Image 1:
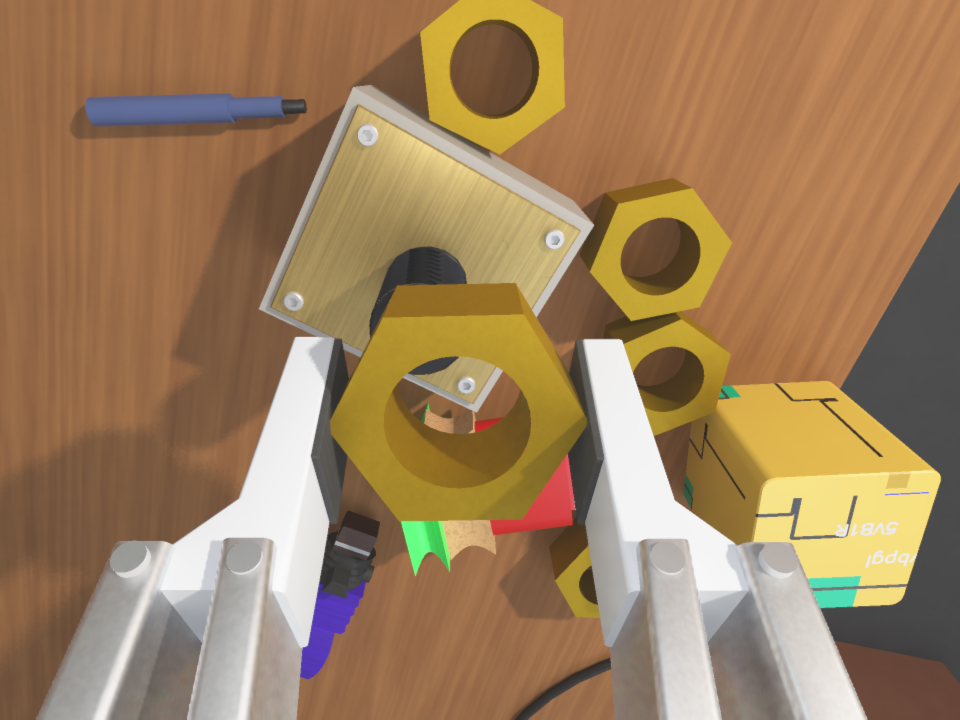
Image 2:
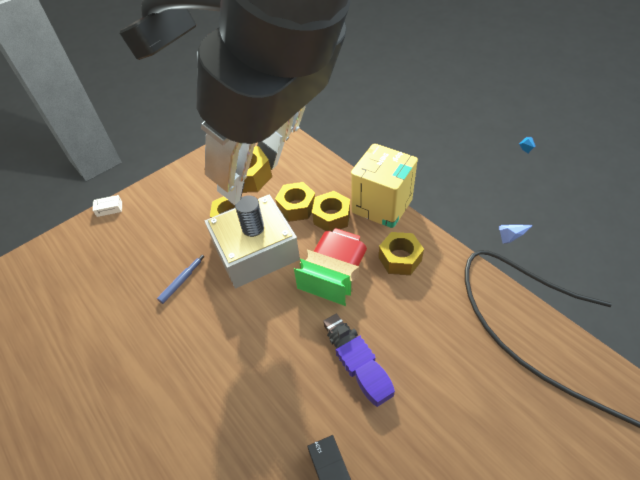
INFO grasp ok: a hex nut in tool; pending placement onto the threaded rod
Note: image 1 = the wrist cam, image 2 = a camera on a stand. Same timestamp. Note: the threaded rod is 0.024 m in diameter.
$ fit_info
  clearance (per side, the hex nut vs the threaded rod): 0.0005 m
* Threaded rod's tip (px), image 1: (417,332)
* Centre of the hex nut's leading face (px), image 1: (459,378)
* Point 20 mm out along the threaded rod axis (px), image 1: (411,368)
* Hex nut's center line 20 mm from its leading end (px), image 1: (457,424)
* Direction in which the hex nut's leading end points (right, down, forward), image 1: [0.00, -0.38, 0.93]
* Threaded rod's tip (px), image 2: (246,203)
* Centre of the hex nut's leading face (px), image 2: (248,178)
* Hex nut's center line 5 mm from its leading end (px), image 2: (247,174)
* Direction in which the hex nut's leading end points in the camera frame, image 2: [0.11, 0.64, 0.76]
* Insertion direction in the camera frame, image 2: [0.06, 0.62, 0.78]
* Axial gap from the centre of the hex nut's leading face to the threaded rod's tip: 24.9 mm
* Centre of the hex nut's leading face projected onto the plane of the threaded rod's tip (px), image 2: (253,197)
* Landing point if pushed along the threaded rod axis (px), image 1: (460,331)
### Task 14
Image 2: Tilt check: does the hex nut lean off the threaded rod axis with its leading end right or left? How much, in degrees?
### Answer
Right, 2.5°
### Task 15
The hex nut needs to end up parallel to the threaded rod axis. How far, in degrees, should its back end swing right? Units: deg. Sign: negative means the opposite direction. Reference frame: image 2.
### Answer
+2.5
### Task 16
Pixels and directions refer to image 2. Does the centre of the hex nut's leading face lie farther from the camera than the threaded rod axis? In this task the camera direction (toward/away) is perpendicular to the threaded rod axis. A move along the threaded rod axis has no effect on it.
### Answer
Yes
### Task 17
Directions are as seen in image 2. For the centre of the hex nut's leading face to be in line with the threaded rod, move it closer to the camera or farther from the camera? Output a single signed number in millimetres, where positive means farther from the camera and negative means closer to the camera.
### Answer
-6.5
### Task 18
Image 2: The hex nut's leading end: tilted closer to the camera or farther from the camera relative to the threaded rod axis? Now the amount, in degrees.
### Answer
Closer, 2.1°
